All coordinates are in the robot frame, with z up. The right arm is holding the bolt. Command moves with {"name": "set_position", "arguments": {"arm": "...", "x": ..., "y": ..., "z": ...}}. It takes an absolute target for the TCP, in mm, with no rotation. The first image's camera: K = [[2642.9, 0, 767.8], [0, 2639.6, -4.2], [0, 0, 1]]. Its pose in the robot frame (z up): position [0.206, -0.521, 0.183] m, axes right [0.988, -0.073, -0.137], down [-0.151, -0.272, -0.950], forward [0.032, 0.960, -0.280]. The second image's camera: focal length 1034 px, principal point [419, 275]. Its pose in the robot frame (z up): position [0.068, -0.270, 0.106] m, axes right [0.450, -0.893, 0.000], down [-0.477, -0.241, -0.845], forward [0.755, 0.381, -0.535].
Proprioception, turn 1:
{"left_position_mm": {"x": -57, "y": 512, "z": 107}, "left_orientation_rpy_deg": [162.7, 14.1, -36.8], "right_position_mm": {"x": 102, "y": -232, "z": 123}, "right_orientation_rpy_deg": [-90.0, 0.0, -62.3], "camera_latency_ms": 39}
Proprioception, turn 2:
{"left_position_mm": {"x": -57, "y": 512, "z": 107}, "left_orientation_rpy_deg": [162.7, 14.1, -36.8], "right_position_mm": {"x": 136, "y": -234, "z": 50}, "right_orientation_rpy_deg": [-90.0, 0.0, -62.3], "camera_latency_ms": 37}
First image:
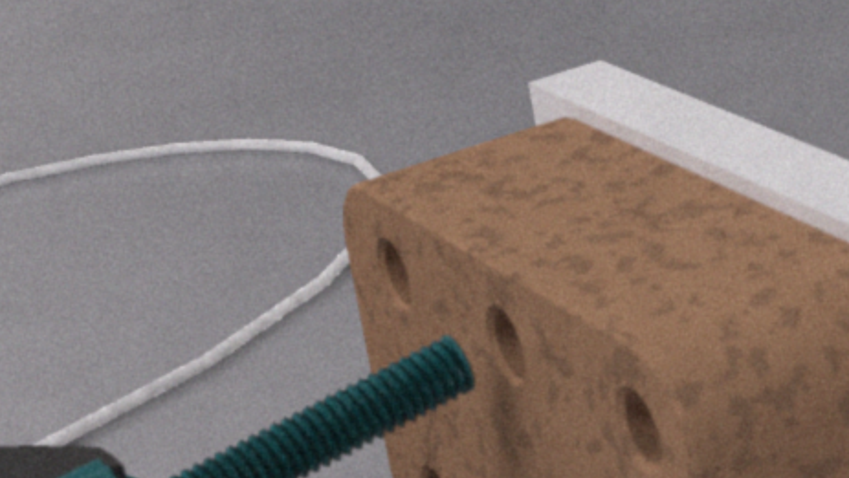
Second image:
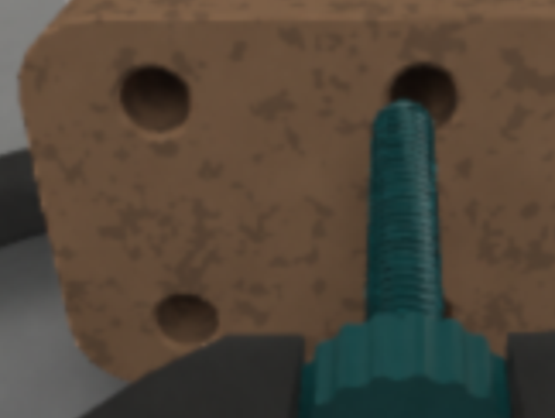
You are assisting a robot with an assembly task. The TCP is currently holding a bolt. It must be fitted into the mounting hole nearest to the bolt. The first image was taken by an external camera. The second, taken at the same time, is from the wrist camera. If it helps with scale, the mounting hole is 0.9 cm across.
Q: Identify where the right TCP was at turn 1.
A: {"x": 102, "y": -232, "z": 123}

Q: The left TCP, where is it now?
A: {"x": -57, "y": 512, "z": 107}

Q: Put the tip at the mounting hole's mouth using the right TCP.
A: {"name": "set_position", "arguments": {"arm": "right", "x": 142, "y": -234, "z": 51}}

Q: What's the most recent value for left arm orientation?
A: [162.7, 14.1, -36.8]

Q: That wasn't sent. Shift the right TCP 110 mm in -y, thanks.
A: {"name": "set_position", "arguments": {"arm": "right", "x": 136, "y": -344, "z": 50}}
